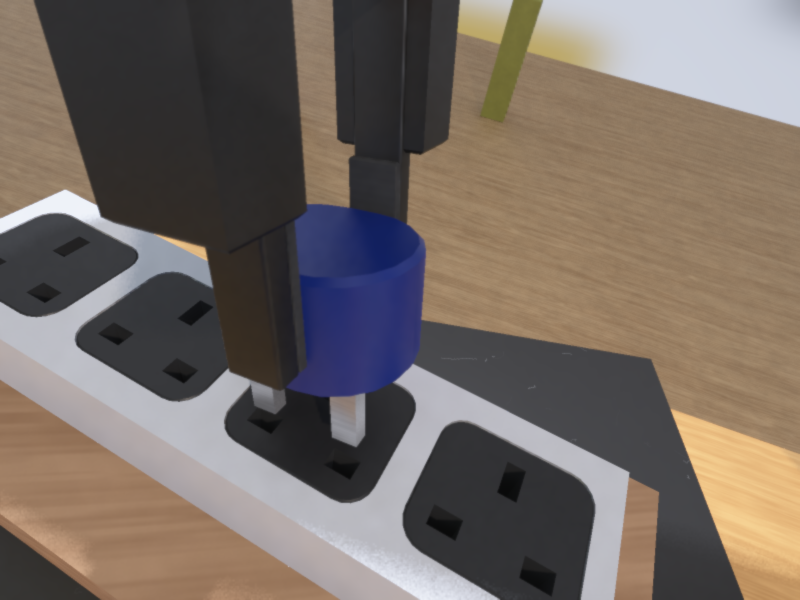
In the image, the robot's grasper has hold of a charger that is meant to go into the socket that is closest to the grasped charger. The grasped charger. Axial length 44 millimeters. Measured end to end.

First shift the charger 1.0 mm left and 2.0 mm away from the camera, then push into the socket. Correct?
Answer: No. That move goes the wrong way. Swing the charger's top 6° right and 15° towards the camera, pivoting on its bottom. Move the charger 1.0 mm left and 2.0 mm towards the camera. Then push it straight in.
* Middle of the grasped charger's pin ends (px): (330, 396)
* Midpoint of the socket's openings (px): (324, 411)
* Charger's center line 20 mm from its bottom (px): (326, 331)
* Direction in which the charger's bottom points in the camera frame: [-0.04, 0.86, 0.51]
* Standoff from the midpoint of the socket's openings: 3.8 mm
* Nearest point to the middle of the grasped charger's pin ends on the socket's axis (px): (325, 403)
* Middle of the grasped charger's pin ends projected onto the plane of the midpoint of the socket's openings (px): (329, 404)
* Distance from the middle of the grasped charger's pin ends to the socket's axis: 2.3 mm
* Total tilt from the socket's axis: 16°
